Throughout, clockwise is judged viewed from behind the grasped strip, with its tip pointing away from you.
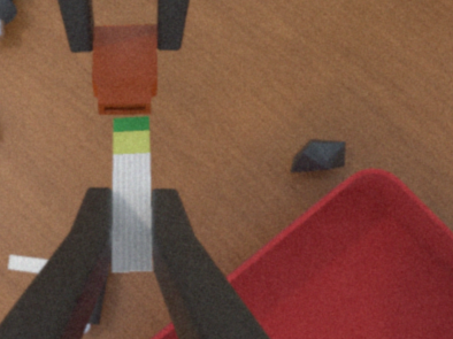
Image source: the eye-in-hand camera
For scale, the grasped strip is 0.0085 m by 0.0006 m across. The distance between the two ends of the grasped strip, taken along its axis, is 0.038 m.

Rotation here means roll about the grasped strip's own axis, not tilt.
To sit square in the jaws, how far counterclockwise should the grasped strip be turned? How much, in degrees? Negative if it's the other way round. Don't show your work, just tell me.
-5.9
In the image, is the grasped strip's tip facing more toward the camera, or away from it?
Away
